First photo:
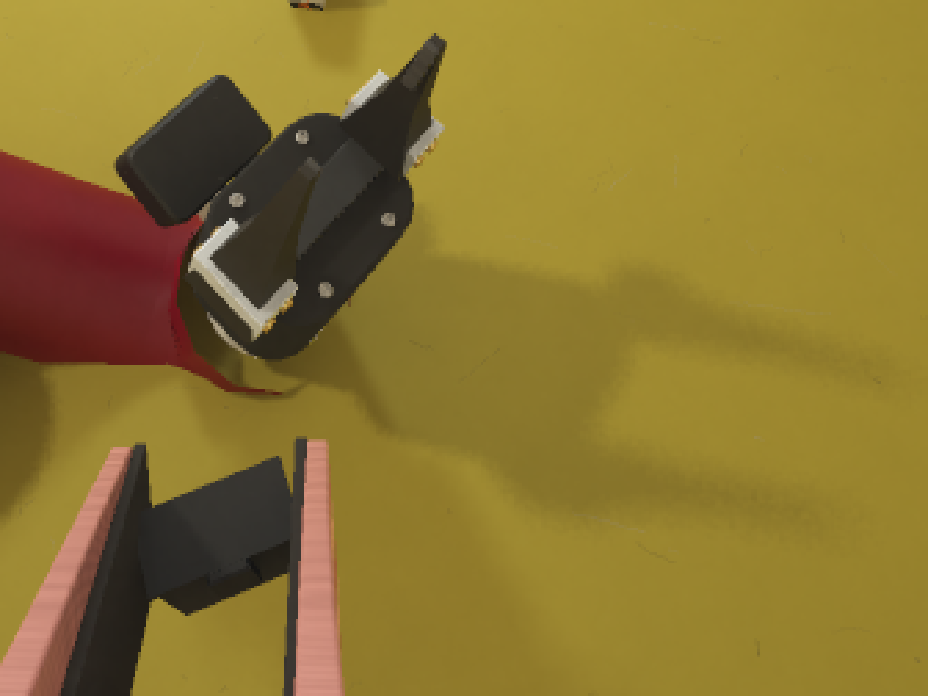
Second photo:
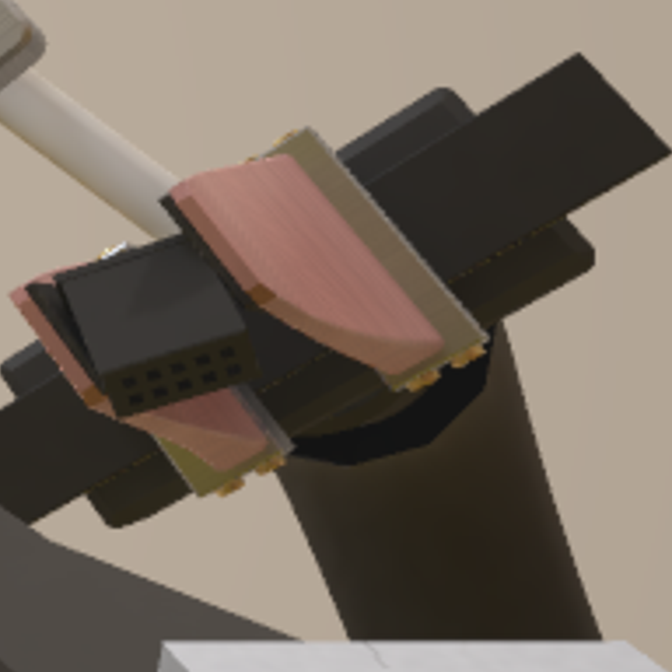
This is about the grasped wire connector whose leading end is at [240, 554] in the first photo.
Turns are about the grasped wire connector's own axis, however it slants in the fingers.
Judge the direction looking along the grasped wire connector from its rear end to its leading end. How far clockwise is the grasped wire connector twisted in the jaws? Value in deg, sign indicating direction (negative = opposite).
-18
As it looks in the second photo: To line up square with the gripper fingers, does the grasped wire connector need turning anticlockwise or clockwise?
anticlockwise
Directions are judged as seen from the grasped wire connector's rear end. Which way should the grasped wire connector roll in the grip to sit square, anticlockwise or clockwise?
clockwise
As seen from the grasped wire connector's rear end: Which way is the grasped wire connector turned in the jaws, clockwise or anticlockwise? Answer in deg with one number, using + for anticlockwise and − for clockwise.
18
